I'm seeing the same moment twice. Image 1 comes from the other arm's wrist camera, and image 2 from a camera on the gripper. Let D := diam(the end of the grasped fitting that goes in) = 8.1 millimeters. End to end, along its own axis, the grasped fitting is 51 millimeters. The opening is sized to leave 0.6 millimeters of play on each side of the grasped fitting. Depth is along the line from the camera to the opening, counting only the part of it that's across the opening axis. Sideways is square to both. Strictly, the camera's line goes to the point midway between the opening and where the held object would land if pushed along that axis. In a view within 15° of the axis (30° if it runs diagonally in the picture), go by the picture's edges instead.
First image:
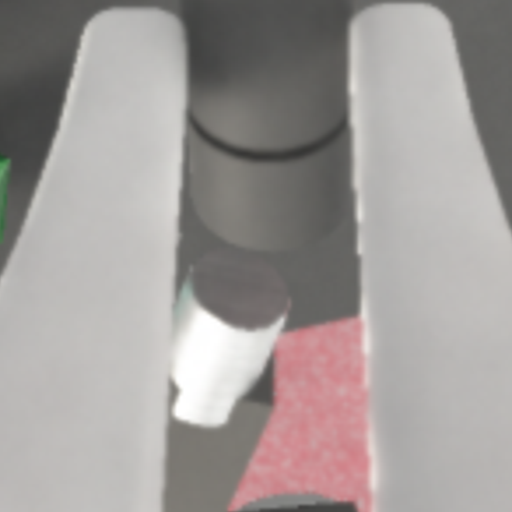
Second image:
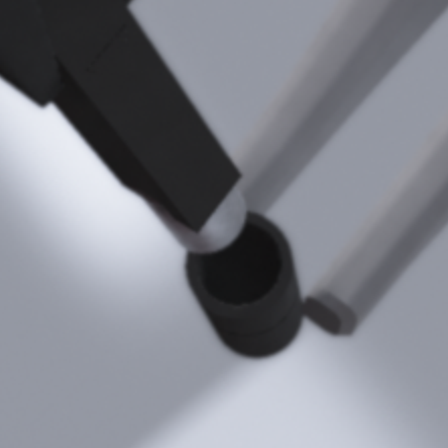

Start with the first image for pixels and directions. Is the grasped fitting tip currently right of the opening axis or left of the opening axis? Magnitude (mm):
Left, 2.8 mm
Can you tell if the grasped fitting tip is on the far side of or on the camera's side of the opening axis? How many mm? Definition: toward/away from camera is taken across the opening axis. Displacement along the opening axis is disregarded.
Camera's side, 0.4 mm
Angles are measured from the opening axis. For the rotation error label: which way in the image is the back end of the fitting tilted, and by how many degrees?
Left, 18°
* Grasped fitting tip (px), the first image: (239, 289)
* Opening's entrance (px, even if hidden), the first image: (273, 186)
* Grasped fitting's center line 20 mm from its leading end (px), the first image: (169, 452)
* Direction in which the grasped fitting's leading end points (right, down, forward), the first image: [0.28, -0.80, -0.54]
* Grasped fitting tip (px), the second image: (209, 218)
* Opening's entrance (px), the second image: (238, 263)
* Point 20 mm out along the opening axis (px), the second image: (218, 211)
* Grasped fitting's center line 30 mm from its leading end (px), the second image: (83, 53)
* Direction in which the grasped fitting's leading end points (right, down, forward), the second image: [0.33, 0.50, 0.80]
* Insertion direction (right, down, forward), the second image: [0.10, 0.34, 0.93]
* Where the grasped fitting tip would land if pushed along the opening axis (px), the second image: (220, 245)
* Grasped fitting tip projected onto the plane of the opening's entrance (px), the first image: (234, 192)
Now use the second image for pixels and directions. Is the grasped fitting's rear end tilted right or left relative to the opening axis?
Left
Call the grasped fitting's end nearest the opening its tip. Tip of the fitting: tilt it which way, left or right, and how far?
9° to the left
